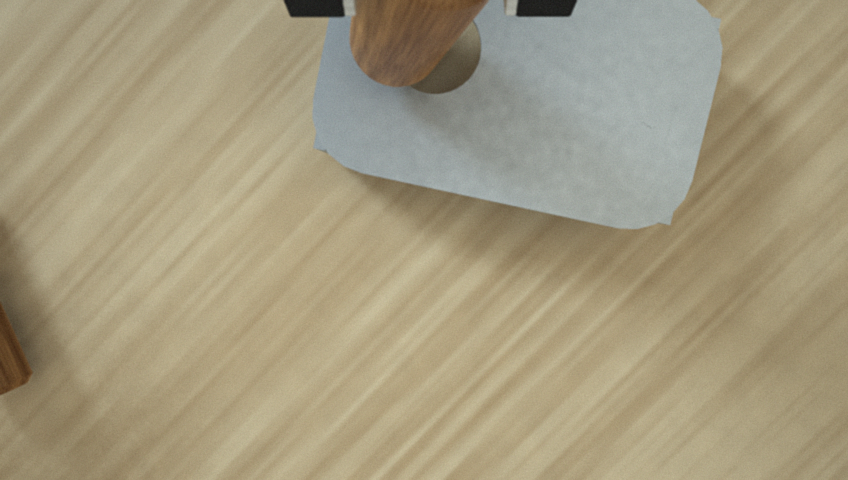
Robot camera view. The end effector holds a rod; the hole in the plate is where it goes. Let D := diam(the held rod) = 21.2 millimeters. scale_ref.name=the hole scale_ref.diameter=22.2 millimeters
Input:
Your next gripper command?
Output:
Swing the rod's tail end 9° to the left, pivoting on its tip. Shift the rod 9.3 mm to the right. Then guide it straight in.
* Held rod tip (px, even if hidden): (395, 41)
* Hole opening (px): (435, 47)
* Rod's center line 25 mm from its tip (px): (409, 9)
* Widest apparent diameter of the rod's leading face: 77 px
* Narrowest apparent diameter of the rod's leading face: 73 px
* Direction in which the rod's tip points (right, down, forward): [-0.15, -0.07, 0.99]
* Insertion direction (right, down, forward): [0.01, -0.08, 1.00]
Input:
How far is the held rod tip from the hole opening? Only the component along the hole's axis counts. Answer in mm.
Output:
Hard to tell from nearly end-on: roughly 0 to 9 mm. A look from the side would help.
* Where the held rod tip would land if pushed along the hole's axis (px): (396, 48)
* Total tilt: 9°
